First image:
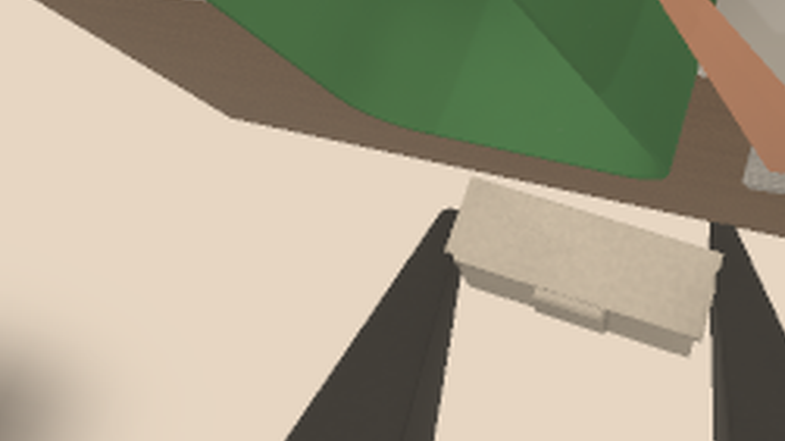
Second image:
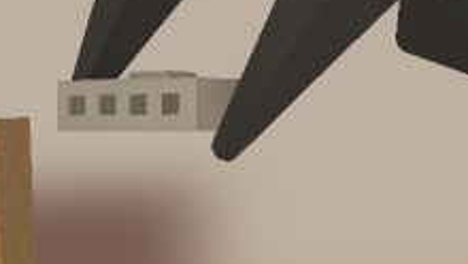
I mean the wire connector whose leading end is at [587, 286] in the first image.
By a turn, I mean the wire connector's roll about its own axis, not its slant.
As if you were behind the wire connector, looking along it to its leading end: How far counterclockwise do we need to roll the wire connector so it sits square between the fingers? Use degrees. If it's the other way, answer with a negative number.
14
